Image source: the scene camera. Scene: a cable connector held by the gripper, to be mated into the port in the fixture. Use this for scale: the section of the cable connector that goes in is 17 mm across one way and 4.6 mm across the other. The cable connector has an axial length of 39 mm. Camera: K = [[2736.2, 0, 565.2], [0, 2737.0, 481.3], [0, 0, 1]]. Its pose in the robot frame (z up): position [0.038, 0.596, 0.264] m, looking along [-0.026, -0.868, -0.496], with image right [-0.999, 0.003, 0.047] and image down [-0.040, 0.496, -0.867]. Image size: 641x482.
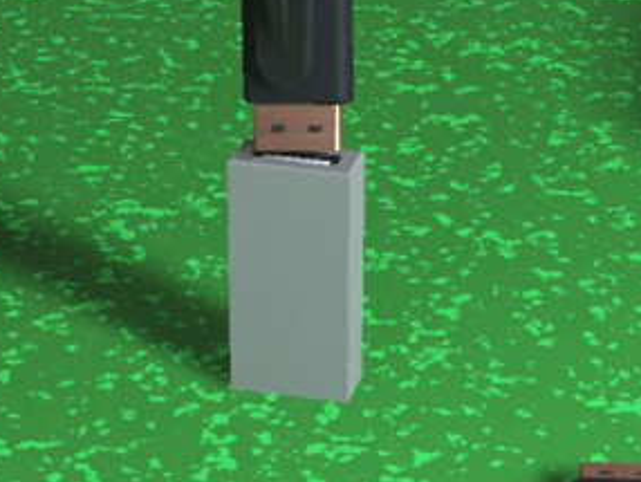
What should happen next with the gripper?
Swing the cable connector's rear end 19° nearer to the camera, pivoting on its leading end. Shift the cable connector 1 mm to the left and 3 mm further from the camera. Then slide it straight in.

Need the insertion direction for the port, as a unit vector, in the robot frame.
[0.00, 0.00, -1.00]

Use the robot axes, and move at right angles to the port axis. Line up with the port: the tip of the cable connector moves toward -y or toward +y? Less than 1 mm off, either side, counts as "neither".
-y

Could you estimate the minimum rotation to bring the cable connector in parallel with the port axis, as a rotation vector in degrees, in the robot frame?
[-19, -3, 0]

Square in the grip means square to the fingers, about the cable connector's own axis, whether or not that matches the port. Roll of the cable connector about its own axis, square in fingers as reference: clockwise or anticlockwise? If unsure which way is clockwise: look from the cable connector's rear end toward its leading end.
anticlockwise

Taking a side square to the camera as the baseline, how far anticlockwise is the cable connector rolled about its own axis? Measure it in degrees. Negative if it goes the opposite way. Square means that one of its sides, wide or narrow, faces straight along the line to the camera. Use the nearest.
-15
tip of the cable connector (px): (299,150)
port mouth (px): (296,155)
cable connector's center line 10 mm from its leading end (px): (298,99)
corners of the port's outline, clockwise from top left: (256,145), (342,155), (336,165), (249,155)
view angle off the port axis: 67°
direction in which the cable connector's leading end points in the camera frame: [0.00, 0.98, 0.19]
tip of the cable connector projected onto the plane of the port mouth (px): (299,162)
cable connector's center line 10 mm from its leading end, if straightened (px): (299,102)
